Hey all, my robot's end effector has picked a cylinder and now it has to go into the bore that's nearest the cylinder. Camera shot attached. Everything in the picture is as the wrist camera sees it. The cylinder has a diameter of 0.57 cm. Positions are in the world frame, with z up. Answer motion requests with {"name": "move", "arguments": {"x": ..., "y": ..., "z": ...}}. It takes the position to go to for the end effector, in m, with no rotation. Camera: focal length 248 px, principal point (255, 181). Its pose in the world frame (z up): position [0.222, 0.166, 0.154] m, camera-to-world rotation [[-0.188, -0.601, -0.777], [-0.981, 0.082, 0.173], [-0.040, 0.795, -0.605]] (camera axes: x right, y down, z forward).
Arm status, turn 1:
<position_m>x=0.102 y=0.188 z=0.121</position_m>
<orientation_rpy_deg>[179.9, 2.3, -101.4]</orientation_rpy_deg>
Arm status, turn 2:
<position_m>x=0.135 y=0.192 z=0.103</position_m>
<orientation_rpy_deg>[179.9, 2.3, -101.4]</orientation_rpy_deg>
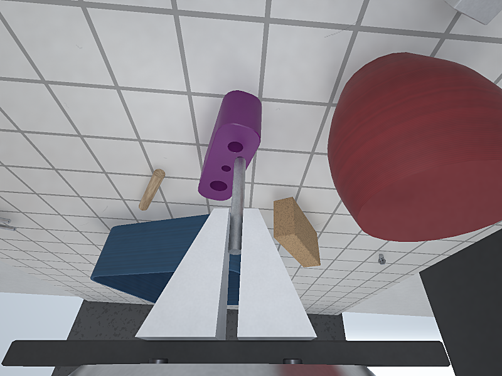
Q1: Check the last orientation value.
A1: [179.9, 2.3, -101.4]
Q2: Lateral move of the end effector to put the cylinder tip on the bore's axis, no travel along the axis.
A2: {"name": "move", "arguments": {"x": 0.139, "y": 0.194, "z": 0.103}}
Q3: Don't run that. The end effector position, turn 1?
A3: x=0.102 y=0.188 z=0.121
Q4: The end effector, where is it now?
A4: x=0.135 y=0.192 z=0.103
